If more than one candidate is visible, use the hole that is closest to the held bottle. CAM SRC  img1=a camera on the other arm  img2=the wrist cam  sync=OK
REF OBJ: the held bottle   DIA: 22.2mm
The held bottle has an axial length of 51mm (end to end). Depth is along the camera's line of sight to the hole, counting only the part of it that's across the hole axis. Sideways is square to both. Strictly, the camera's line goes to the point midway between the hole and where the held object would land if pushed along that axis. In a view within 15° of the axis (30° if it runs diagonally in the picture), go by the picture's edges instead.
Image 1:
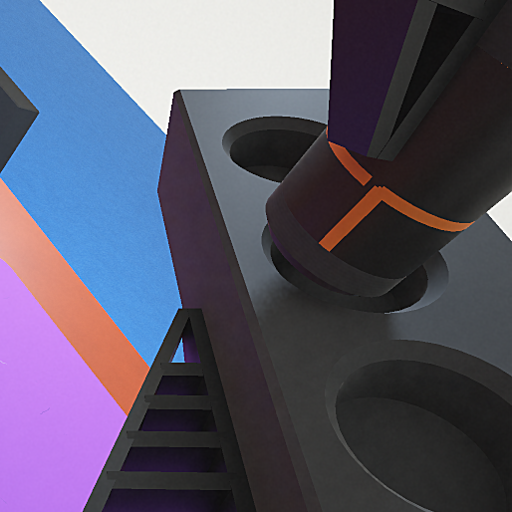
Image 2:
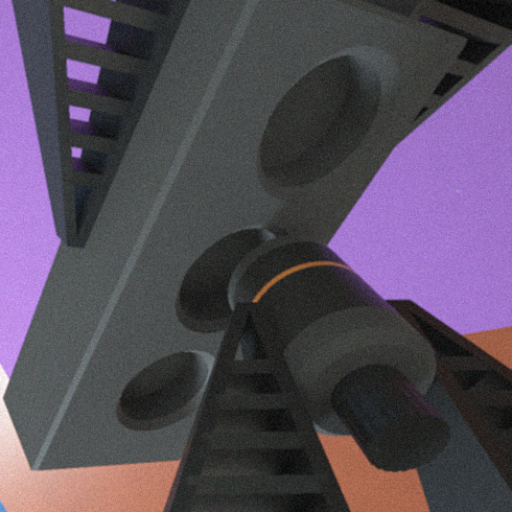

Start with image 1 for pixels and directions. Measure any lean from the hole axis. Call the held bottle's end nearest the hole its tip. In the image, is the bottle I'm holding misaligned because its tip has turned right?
No

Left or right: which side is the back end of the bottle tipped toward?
Right

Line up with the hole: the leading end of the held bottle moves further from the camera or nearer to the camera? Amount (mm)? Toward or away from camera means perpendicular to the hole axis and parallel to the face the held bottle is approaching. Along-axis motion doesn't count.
Further, 6.9 mm

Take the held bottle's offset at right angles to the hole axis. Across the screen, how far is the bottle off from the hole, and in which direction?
4.4 mm to the left

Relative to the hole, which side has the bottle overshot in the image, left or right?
Left
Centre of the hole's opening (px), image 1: [351, 252]
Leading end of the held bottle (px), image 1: [320, 249]
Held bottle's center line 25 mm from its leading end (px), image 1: [467, 102]
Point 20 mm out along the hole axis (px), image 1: [411, 134]
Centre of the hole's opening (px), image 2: [235, 282]
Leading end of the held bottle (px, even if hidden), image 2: [278, 279]
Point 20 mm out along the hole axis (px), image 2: [292, 342]
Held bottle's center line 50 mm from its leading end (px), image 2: [403, 438]
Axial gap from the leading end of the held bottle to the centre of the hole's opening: 3.3 mm
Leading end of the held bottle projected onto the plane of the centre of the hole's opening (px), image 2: [269, 271]
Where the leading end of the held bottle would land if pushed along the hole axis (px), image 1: [312, 266]
